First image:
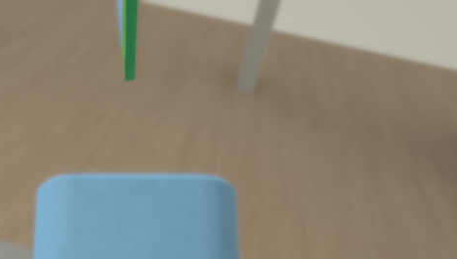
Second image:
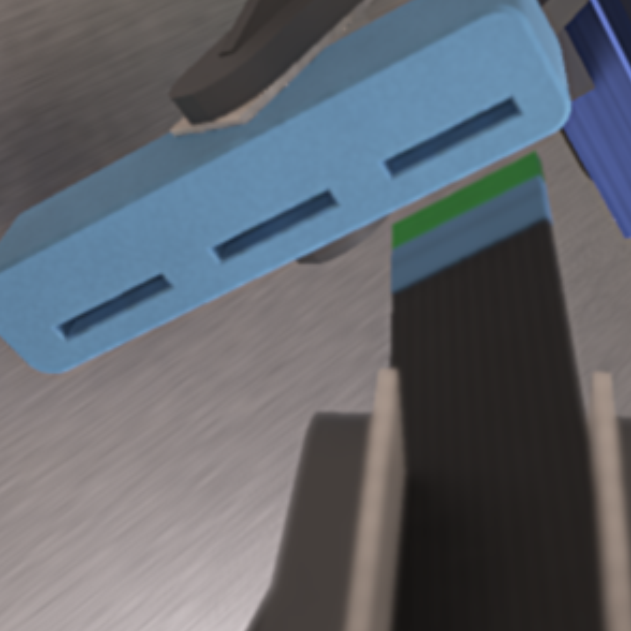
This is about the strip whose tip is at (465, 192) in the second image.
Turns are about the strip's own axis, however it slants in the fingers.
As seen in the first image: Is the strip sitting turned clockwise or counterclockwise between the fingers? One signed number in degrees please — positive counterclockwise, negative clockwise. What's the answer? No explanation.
-30

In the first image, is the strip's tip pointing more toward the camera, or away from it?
toward

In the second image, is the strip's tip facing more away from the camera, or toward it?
away

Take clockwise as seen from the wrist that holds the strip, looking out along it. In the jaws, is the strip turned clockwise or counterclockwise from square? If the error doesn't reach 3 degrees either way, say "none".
counterclockwise
